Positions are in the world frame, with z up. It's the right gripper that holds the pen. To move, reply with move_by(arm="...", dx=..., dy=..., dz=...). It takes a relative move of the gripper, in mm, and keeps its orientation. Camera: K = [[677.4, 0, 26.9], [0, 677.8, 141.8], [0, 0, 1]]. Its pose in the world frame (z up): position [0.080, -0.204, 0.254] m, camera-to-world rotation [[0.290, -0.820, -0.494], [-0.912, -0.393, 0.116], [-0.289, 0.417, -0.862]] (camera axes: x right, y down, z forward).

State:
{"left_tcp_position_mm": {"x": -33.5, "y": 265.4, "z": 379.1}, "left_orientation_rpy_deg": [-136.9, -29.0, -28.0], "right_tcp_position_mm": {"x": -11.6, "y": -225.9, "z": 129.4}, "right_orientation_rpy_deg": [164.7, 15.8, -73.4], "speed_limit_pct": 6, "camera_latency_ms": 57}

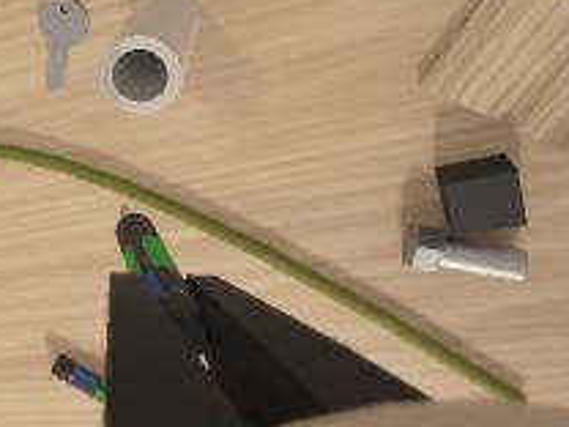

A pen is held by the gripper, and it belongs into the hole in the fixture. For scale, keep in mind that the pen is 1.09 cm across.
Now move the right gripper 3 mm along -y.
move_by(arm="right", dx=0.0, dy=-3.0, dz=0.0)
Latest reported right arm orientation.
[164.7, 15.8, -73.4]
